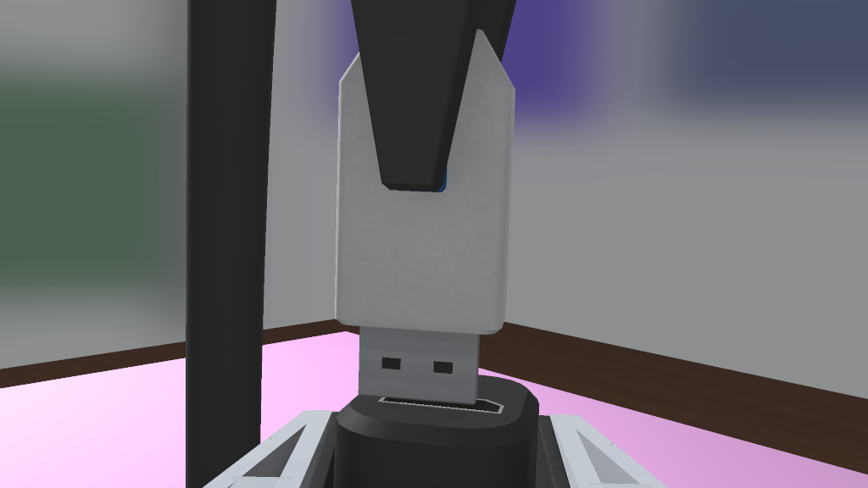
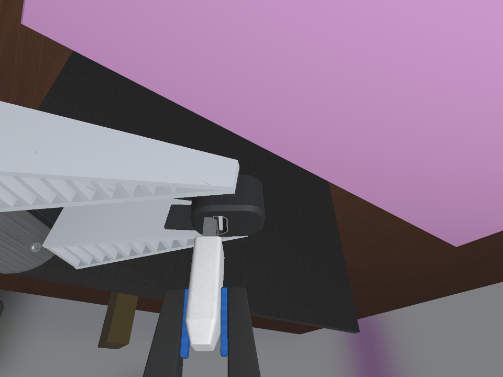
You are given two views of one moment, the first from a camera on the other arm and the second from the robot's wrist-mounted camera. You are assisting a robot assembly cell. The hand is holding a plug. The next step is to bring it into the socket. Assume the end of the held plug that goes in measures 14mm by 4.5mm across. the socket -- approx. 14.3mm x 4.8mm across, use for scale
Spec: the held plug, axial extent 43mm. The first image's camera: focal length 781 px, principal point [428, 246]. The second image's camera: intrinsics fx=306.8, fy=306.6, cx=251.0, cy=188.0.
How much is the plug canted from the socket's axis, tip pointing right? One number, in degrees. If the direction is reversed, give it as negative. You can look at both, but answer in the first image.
1
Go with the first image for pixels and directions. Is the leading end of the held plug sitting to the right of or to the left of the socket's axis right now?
left
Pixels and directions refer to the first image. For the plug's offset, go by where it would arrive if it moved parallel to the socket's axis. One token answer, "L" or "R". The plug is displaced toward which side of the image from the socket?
L
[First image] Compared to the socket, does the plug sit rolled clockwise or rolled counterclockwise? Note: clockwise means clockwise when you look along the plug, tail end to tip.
counterclockwise
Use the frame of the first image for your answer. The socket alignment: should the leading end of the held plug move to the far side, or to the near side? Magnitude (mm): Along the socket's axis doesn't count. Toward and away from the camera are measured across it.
2.8 mm to the far side
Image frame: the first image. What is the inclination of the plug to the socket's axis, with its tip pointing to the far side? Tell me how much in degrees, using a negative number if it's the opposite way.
3
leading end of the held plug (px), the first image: [419, 395]
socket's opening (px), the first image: [442, 401]
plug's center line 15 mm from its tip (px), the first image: [423, 272]
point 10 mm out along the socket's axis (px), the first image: [446, 322]
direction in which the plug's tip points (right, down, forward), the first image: [-0.03, 0.99, 0.12]
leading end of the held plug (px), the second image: [212, 225]
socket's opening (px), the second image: [220, 225]
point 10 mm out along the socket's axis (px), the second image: [220, 248]
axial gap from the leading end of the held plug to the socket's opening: 1.4 mm
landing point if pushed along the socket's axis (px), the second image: [212, 222]
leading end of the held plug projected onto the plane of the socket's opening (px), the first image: [418, 406]
